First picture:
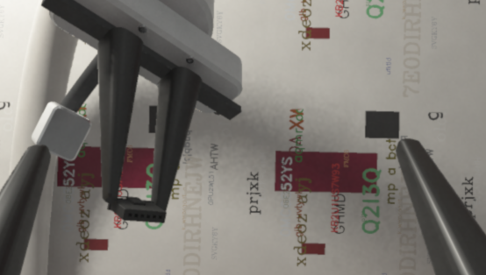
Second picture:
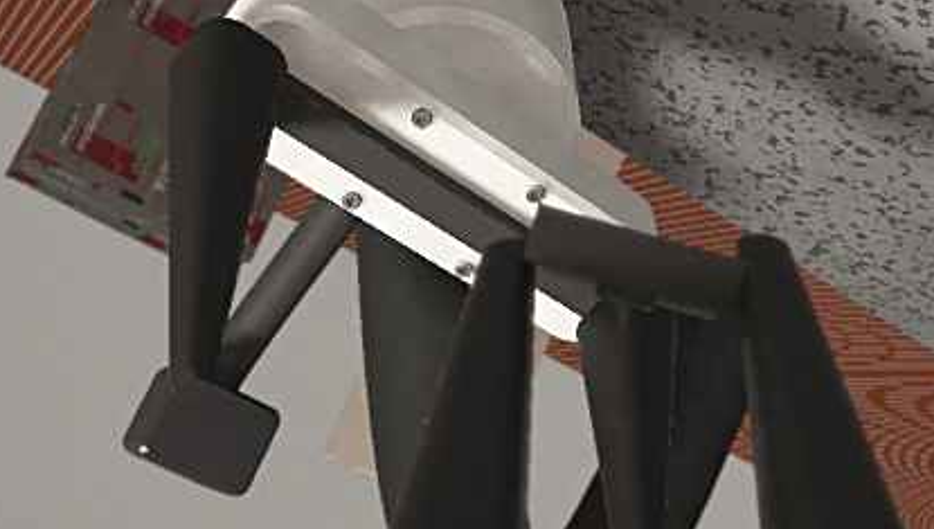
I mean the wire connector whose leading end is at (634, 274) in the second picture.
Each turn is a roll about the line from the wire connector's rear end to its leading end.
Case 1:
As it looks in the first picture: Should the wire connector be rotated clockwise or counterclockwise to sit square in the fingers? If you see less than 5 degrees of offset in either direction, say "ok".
clockwise

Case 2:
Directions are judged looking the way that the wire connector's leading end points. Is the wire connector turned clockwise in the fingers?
yes

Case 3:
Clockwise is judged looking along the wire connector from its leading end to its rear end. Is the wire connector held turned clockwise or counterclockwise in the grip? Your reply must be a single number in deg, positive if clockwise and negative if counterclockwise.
-17
